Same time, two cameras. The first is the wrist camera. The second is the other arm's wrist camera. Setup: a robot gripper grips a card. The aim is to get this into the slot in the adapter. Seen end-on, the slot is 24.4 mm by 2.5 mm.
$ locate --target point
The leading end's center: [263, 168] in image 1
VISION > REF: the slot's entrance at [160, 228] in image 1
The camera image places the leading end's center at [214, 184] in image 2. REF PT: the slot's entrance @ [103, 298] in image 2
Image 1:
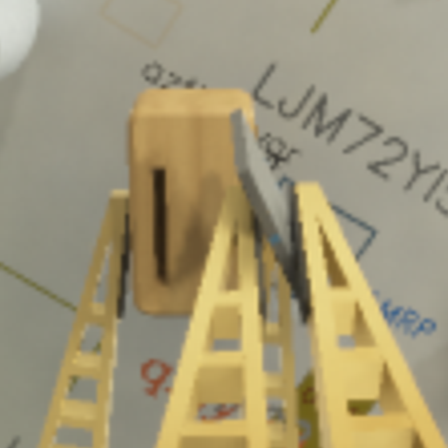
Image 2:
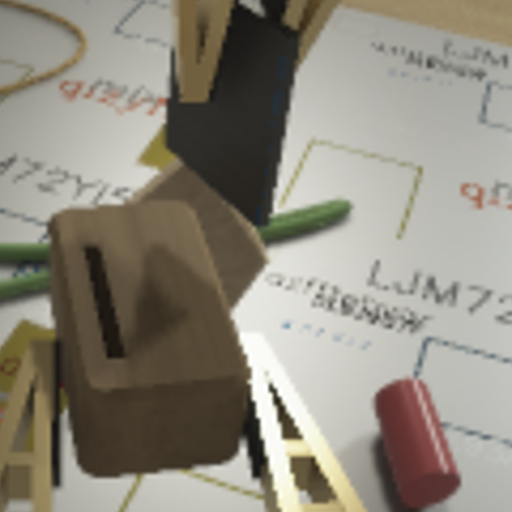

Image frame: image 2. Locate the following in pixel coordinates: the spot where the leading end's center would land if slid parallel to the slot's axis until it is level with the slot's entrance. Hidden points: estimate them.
[210, 227]
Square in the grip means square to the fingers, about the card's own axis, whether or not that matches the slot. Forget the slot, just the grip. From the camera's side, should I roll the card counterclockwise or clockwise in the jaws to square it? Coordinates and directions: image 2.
clockwise
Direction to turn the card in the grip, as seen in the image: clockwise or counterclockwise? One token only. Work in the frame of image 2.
clockwise
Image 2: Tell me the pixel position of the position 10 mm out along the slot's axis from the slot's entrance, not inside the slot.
[104, 243]
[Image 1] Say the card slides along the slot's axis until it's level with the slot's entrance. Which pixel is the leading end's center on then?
[261, 156]
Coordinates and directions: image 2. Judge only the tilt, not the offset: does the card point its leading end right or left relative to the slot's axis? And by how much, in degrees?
1.6 deg left
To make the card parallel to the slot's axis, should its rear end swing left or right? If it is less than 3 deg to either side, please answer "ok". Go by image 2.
ok
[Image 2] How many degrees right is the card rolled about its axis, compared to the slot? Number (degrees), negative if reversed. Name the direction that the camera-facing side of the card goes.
23.8
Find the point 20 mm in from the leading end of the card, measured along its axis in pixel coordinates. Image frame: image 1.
[270, 210]
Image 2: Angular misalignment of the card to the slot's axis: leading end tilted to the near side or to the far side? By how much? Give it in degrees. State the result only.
2.2 deg to the far side
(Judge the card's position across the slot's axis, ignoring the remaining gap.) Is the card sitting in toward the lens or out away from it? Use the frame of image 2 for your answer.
out
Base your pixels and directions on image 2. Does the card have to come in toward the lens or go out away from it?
in
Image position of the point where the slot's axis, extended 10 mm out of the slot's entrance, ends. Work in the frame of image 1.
[156, 247]
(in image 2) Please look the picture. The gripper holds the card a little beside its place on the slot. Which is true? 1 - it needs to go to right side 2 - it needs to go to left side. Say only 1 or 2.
2
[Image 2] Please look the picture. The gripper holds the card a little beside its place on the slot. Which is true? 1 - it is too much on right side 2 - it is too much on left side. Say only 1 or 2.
1
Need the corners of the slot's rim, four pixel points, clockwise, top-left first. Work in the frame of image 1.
[152, 166], [165, 166], [168, 287], [155, 286]
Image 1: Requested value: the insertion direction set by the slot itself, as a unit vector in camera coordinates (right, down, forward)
[0.02, -0.12, 0.99]
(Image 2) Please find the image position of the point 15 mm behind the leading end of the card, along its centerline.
[224, 101]
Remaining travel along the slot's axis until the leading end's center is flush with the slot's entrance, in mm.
8 mm
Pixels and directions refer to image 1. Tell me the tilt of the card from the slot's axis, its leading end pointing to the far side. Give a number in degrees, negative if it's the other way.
-2.4
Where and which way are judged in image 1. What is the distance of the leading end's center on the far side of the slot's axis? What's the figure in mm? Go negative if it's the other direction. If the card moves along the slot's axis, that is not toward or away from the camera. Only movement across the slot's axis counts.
-15
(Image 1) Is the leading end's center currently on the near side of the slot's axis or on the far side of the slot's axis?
Near side
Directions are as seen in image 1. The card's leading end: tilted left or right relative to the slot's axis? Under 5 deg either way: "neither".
neither
